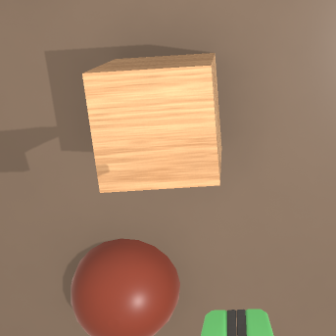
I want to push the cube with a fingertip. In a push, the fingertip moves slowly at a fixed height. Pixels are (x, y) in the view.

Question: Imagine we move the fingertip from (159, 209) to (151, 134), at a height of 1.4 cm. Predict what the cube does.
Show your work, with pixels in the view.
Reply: In the view, it goes mostly up.
The center of mass is at (162, 116). Projected to the push's height, it's at (166, 109).
The push's line passes left of the center of mass.
Pushing up, left of the center of mass, turns it clockwise.
Answer: It slides, and turns clockwise by about 5° (seen from above).
